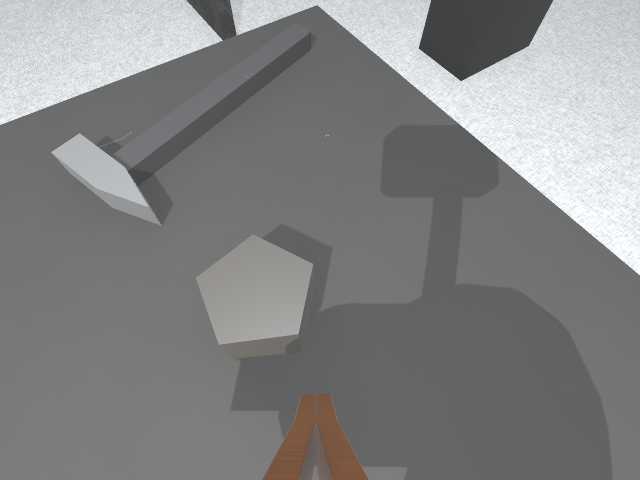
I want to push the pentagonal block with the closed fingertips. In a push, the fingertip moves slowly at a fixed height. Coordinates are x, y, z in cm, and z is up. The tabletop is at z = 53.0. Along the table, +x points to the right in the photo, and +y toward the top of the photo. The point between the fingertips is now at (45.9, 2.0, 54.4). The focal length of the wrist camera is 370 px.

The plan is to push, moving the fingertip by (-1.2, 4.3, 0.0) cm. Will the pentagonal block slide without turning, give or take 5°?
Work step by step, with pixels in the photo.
The push goes from (316, 412) to (294, 320).
In the photo, it goes mostly up.
The center of mass is at (261, 301).
The push's line passes right of the center of mass.
Pushing up, right of the center of mass, turns it counterclockwise.
Answer: No.
